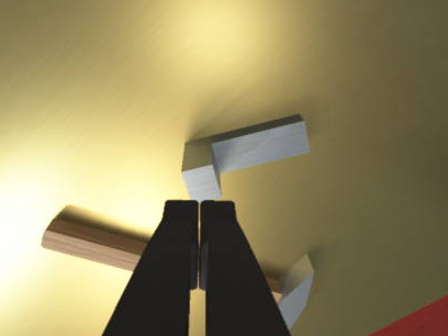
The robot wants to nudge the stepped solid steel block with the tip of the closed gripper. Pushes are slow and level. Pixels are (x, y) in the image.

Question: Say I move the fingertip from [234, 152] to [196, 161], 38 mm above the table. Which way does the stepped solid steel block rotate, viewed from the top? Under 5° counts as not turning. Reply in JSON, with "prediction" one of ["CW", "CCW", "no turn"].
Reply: {"prediction": "CCW"}
